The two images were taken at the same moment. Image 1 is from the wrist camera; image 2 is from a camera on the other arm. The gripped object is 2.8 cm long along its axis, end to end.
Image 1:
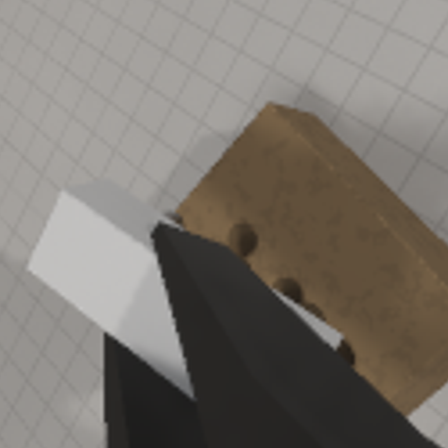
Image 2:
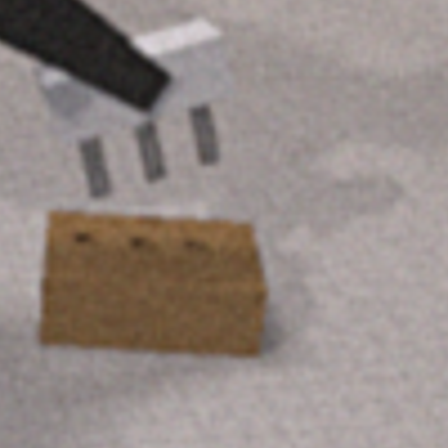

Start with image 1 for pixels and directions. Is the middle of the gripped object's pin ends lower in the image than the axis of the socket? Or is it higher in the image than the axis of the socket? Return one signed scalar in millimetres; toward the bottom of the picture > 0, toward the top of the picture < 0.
-4
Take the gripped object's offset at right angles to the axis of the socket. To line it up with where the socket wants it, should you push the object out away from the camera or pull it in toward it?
Push out
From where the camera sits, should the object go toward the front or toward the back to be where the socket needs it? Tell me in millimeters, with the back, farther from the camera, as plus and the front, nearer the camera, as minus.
+2 mm
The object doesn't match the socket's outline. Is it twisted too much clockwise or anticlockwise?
anticlockwise
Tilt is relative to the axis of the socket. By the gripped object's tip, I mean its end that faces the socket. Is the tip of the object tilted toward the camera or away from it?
away
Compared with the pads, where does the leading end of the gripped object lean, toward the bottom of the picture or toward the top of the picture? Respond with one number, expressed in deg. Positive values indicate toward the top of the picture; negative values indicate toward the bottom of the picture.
0
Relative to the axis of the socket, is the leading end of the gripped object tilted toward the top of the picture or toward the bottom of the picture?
Up
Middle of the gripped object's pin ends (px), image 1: [236, 269]
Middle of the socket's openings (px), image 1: [283, 295]
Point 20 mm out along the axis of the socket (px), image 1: [211, 293]
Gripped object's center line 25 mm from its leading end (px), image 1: [164, 305]
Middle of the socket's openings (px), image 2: [143, 239]
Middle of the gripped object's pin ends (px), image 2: [156, 177]
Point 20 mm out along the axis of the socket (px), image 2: [150, 153]
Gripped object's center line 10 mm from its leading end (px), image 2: [146, 134]
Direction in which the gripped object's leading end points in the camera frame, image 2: [0.27, 0.86, 0.43]
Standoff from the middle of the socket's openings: 16 mm
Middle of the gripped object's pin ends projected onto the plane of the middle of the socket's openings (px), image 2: [150, 247]
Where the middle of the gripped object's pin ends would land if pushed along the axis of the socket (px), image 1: [292, 273]
